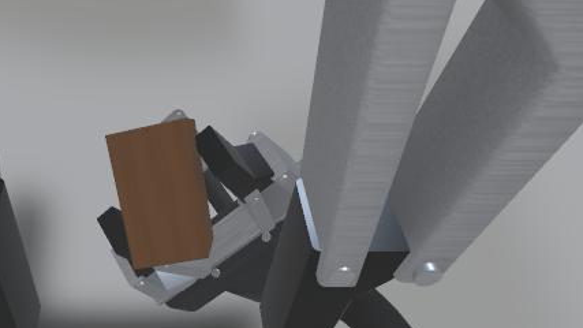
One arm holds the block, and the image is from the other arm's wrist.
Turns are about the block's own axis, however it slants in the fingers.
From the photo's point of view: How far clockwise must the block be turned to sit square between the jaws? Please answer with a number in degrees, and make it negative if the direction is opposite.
-27
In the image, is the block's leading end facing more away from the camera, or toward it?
toward
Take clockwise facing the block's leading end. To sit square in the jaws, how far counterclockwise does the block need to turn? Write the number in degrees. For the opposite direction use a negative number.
27
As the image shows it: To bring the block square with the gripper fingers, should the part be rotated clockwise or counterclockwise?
counterclockwise
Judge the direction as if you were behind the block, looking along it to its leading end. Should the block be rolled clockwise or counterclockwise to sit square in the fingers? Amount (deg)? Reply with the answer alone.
clockwise, 27 deg
